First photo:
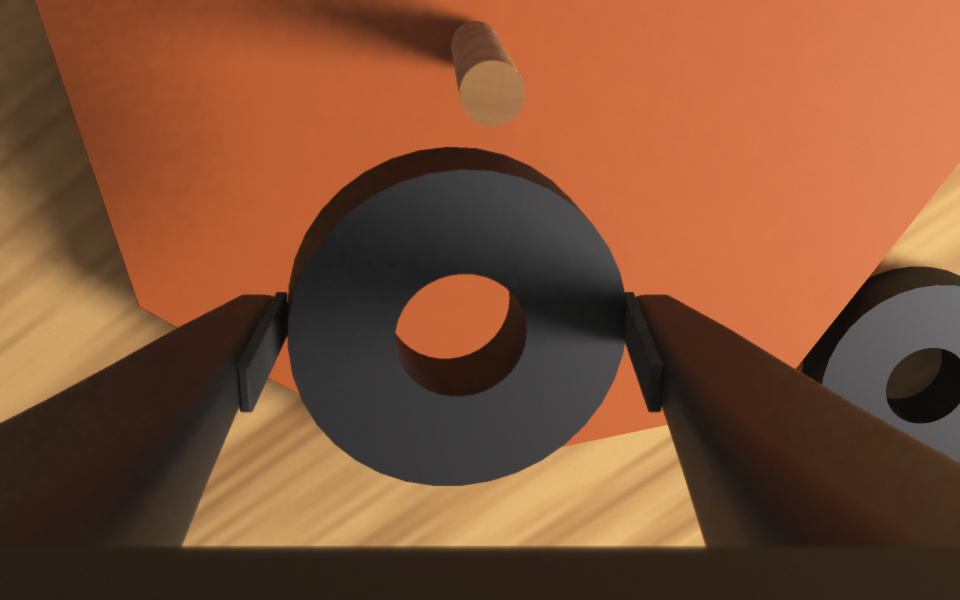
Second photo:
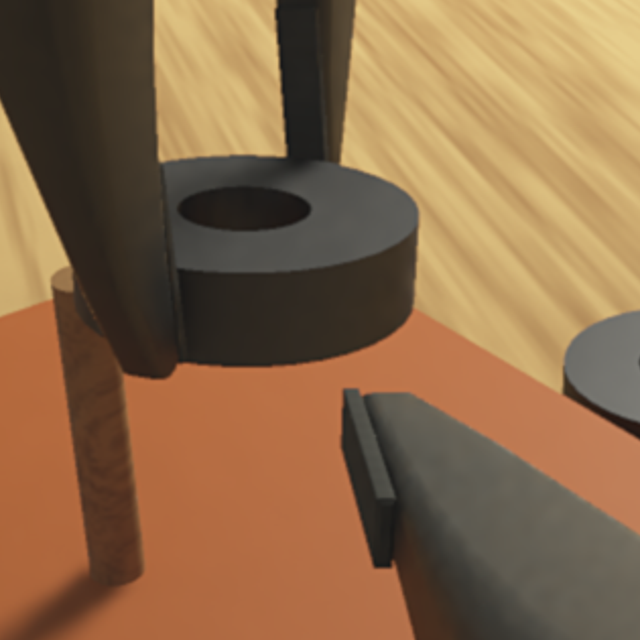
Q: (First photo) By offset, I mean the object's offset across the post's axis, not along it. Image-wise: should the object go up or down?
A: Up
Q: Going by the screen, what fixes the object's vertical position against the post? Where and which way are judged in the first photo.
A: Bring it higher
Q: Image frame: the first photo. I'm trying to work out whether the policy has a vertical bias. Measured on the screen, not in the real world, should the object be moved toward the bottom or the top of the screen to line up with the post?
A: Top
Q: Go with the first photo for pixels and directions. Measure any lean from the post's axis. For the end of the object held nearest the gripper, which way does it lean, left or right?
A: right
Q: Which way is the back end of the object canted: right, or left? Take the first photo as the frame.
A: It's canted right.
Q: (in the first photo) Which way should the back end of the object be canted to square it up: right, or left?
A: It should be canted left.
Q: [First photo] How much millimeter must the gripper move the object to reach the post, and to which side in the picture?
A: 6.3 mm to the right
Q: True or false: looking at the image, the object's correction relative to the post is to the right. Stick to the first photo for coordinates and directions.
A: True
